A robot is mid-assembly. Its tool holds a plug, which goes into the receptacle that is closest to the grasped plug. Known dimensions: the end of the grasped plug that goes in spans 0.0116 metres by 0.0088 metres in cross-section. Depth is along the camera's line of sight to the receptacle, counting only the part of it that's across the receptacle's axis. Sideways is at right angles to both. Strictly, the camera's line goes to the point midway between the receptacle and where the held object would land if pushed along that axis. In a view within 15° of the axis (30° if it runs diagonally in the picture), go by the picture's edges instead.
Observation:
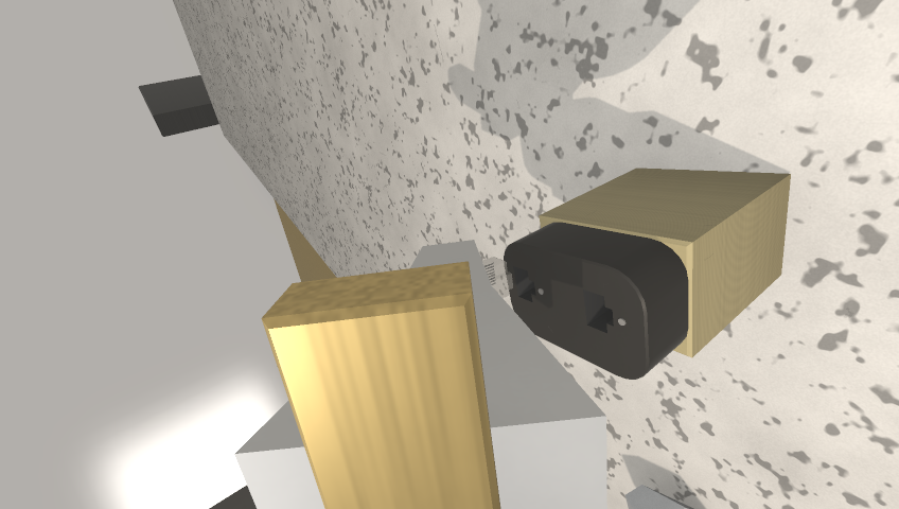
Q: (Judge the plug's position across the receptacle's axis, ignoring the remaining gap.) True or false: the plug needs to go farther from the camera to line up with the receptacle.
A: True

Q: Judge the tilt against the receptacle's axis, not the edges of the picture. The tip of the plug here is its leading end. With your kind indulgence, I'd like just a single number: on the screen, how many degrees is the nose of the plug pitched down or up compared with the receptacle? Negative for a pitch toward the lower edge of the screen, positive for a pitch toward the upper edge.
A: -6.3°

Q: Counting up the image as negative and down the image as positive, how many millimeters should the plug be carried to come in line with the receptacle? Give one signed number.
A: +5.7 mm

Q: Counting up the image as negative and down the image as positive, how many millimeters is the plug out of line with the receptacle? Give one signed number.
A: -5.7 mm

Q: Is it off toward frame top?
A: Yes
